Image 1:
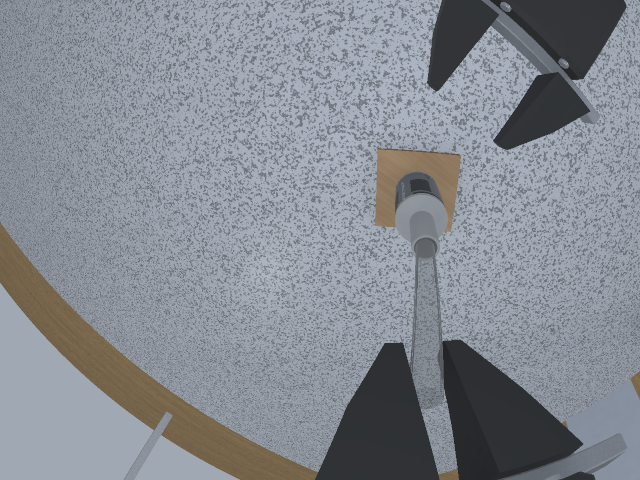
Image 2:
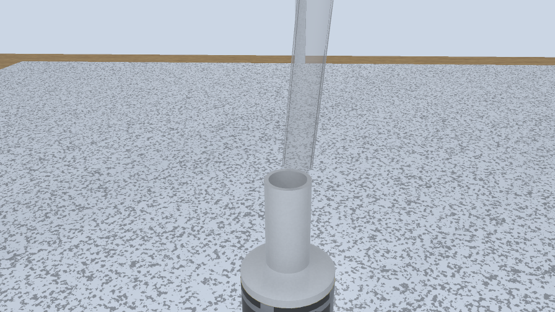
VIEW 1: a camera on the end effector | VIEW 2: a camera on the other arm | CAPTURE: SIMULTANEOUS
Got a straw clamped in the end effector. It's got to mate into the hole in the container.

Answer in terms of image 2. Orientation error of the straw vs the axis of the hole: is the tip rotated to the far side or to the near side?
Far side
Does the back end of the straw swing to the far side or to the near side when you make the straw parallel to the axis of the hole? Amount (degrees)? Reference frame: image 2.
2° to the far side
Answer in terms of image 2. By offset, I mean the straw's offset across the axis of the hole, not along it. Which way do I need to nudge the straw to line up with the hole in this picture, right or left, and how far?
Left, 2.9 mm
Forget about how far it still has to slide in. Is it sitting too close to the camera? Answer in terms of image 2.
Yes
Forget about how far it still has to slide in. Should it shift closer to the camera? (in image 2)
No
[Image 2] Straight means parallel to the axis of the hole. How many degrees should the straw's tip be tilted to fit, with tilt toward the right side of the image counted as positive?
5°
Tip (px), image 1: (424, 248)
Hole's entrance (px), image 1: (425, 248)
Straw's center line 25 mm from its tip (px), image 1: (426, 273)
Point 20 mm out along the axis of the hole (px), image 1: (428, 269)
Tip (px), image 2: (297, 165)
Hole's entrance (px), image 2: (287, 179)
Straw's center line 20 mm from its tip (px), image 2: (304, 103)
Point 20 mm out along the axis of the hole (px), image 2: (288, 119)
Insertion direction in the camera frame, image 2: [0.01, 0.91, 0.41]
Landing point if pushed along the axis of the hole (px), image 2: (297, 182)
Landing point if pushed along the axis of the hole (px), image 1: (424, 242)
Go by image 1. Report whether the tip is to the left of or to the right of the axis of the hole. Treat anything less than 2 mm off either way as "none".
none
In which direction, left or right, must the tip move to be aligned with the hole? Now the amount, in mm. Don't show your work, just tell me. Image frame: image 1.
0.4 mm right
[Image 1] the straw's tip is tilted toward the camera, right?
no
